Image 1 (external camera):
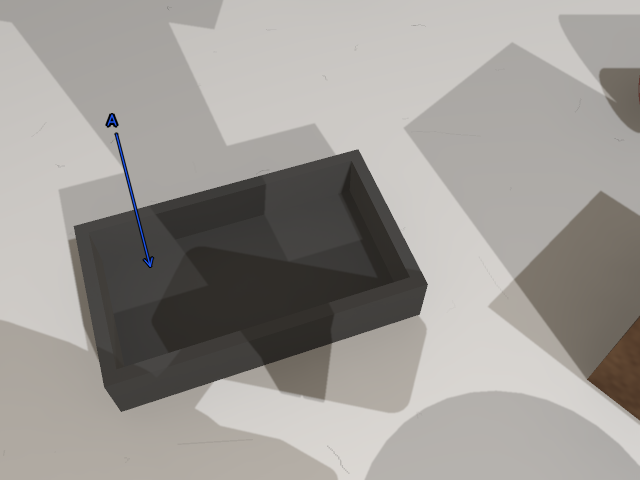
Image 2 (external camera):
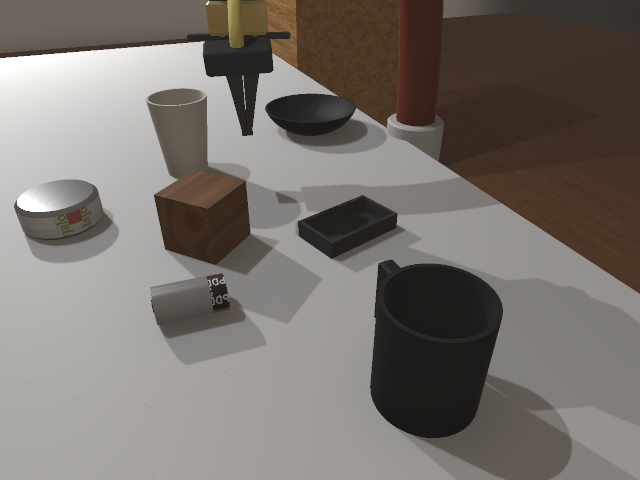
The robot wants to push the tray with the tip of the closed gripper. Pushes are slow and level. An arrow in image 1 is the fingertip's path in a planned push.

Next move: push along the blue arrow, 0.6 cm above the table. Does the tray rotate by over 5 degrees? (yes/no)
yes
